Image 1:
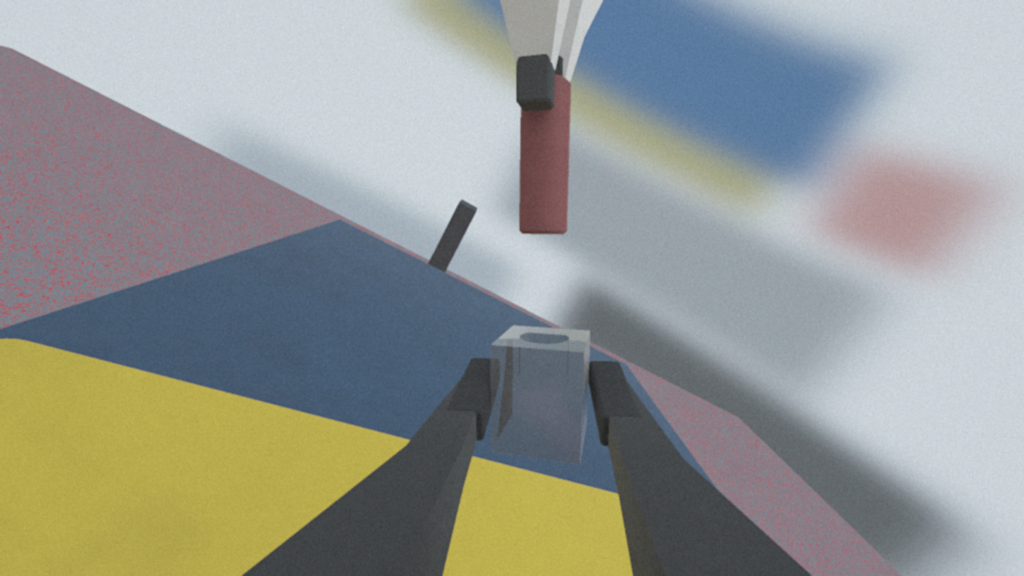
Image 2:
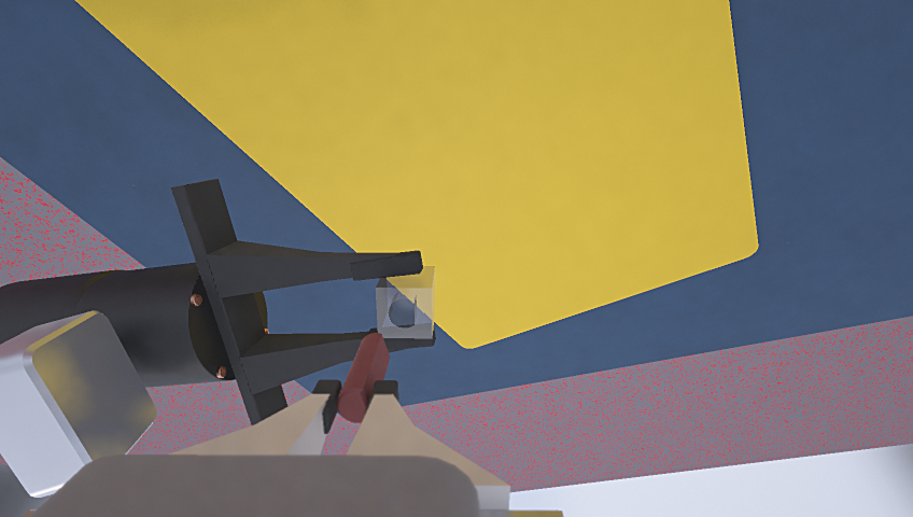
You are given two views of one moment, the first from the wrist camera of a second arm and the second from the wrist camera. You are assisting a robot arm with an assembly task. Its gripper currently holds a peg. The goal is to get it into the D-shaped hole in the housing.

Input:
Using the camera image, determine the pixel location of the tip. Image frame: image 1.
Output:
(542, 234)

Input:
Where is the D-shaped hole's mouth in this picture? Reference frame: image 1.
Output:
(544, 337)

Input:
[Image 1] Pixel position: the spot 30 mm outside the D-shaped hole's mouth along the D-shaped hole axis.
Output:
(546, 222)

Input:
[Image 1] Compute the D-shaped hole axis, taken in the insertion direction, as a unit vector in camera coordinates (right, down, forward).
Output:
[-0.01, 0.99, 0.14]

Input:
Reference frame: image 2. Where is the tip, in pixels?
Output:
(377, 346)

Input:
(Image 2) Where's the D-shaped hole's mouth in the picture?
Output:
(404, 313)

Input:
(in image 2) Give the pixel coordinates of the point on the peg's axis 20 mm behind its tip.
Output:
(366, 378)

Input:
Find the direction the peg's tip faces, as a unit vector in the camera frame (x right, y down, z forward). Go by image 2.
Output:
[-0.02, -0.31, 0.95]

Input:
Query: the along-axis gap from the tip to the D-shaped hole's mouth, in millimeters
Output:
27

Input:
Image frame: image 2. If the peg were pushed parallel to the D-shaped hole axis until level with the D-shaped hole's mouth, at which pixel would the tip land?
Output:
(388, 314)

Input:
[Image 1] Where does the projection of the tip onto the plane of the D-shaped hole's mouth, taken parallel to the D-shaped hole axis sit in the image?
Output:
(540, 343)

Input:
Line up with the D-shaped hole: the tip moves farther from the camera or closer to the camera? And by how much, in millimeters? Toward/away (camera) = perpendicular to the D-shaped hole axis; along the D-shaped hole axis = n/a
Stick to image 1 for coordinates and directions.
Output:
6 mm farther

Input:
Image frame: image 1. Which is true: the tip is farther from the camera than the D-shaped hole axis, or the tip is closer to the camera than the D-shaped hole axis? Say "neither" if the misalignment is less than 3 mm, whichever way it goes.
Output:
closer

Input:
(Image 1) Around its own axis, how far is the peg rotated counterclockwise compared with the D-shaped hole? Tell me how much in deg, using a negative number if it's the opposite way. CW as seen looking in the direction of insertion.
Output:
+15.8

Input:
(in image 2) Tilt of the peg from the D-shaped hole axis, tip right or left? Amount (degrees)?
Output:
0.2° left

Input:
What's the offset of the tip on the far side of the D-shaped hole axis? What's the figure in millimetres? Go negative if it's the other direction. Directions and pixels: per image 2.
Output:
+2

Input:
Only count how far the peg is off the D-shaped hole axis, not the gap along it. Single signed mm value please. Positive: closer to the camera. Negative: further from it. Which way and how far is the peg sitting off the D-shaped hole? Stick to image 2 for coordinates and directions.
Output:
-2
